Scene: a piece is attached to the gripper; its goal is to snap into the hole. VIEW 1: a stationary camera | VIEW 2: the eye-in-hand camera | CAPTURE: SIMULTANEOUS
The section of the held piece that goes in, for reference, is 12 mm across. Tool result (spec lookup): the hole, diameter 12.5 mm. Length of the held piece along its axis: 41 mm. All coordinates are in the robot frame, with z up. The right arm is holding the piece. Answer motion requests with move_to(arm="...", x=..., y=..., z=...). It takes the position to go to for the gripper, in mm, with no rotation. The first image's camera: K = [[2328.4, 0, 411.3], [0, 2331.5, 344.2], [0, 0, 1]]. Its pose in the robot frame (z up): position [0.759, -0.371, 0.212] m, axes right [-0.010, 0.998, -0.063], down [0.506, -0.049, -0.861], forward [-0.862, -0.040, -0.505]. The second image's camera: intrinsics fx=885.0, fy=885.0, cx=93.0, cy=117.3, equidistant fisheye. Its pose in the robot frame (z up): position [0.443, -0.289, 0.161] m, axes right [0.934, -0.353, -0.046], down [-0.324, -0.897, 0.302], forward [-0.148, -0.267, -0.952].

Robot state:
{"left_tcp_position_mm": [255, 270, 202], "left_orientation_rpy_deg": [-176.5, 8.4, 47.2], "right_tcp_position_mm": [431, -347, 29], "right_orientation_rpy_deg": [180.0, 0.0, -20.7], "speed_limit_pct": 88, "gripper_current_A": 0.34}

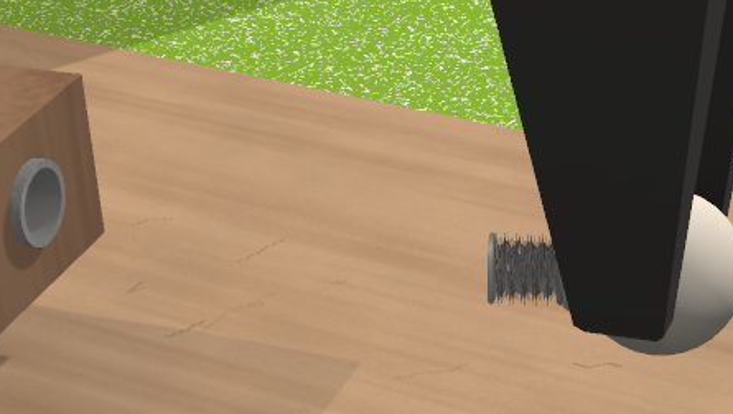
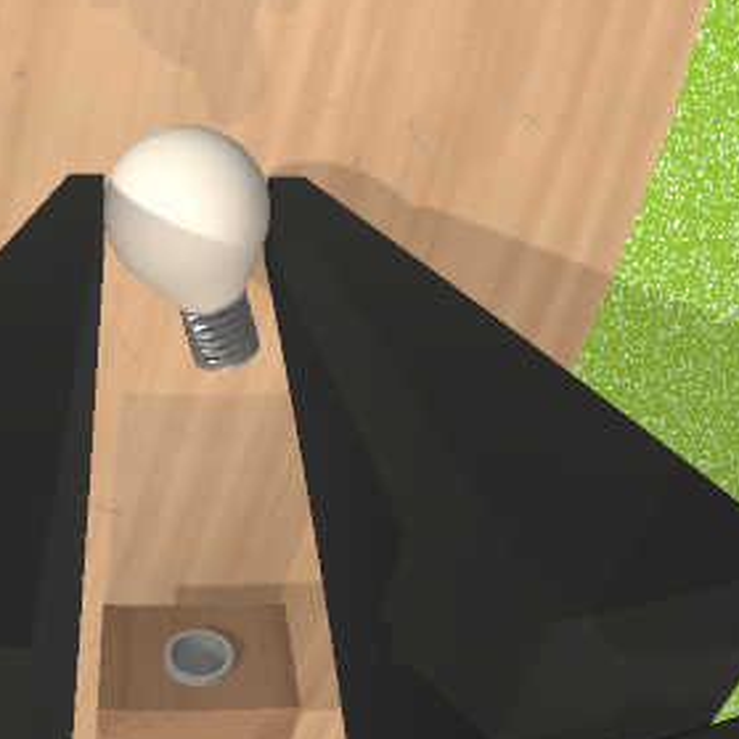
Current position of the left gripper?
[255, 270, 202]
